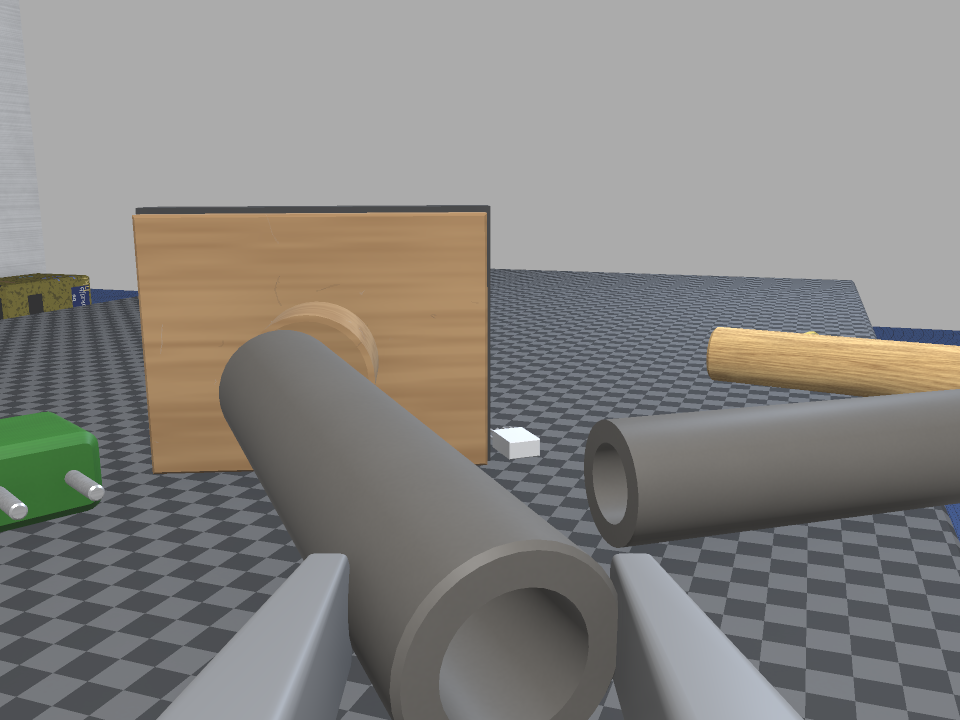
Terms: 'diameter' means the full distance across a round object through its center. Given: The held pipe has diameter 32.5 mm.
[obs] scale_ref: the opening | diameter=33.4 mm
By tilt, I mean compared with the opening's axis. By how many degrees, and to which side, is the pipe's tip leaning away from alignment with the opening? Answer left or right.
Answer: 20 degrees, left

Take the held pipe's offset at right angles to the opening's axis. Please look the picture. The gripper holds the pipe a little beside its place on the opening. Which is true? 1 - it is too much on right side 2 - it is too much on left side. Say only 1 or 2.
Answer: 2

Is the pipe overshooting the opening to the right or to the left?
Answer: left

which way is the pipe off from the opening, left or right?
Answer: left

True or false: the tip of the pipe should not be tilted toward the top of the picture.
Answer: True

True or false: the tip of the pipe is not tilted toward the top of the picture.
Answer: False
